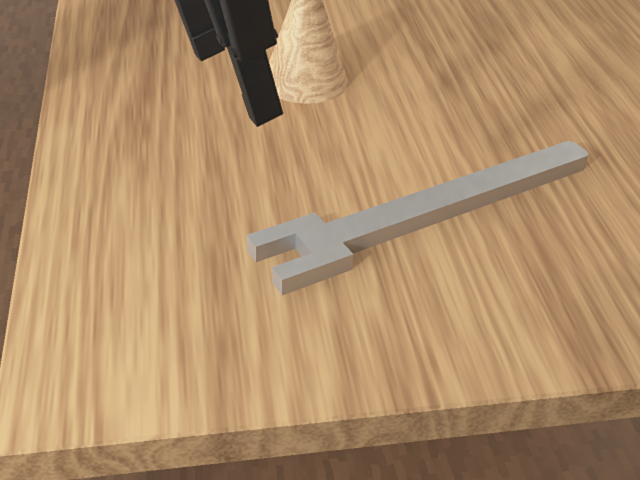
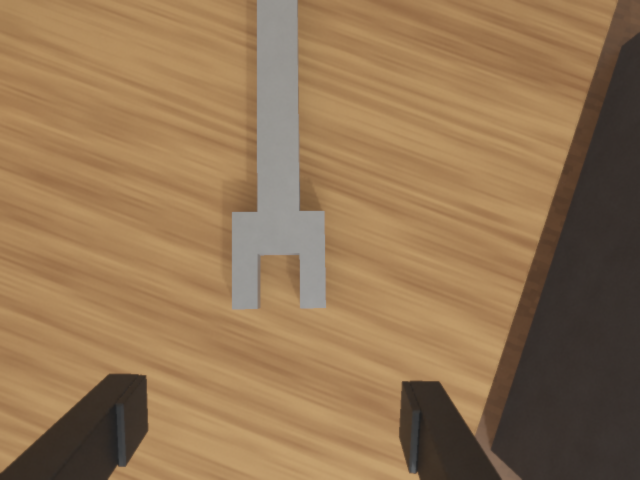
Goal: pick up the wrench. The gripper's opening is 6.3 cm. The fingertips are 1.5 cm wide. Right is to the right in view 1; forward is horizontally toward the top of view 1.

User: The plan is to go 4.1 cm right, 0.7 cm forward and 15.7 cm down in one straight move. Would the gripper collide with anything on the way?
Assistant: Yes
